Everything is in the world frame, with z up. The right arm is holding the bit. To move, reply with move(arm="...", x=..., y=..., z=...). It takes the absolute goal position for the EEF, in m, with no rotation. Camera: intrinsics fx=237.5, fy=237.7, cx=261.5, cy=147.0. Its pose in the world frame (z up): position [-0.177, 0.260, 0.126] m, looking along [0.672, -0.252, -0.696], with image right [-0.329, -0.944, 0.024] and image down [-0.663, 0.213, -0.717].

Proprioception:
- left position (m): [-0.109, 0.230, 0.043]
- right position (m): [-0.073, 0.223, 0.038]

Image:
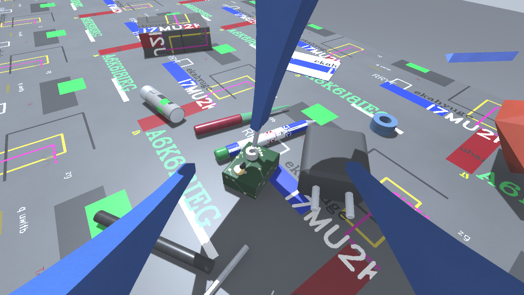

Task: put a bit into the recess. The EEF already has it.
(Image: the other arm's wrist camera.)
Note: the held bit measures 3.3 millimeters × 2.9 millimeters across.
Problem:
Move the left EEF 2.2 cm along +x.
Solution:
move(arm="left", x=-0.087, y=0.230, z=0.043)
